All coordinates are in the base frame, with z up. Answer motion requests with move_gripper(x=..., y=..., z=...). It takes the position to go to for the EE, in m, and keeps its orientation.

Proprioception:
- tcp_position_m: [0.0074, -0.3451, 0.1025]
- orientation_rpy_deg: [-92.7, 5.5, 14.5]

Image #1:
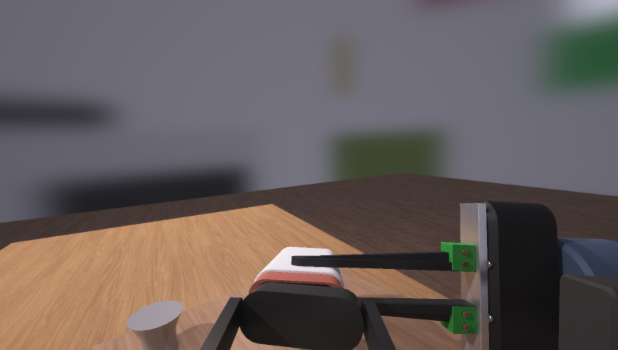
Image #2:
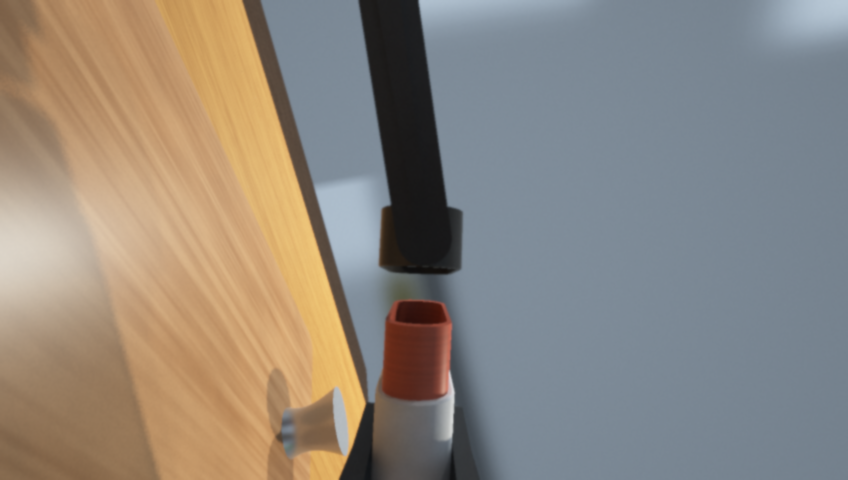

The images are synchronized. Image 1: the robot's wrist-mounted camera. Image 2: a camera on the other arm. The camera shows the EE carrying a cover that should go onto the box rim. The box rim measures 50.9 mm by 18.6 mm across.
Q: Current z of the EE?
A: 0.1025

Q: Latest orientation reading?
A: [-92.7, 5.5, 14.5]
